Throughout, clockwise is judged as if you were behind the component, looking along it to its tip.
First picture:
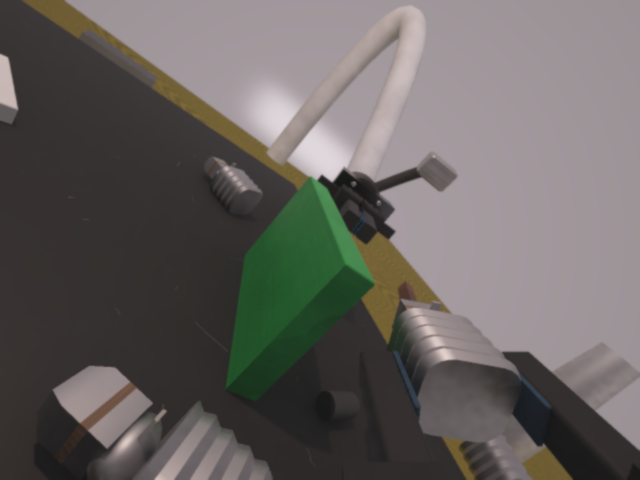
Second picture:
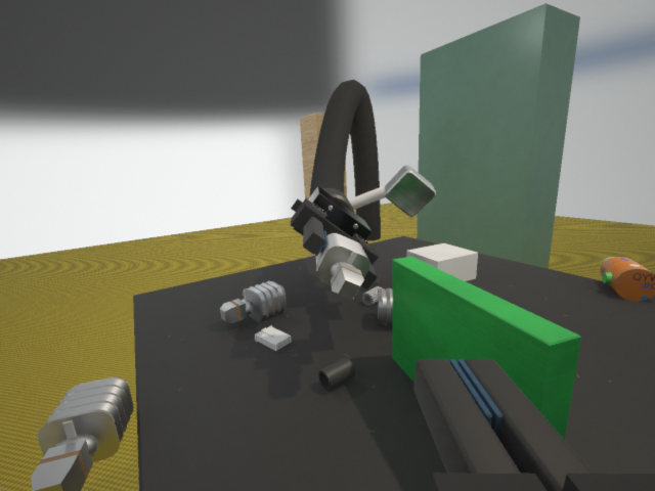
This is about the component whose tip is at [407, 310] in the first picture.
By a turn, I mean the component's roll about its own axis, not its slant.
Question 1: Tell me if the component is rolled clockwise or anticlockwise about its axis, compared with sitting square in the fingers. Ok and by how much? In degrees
clockwise, 11°
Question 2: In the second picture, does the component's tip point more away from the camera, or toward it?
toward
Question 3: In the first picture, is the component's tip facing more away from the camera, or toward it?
away
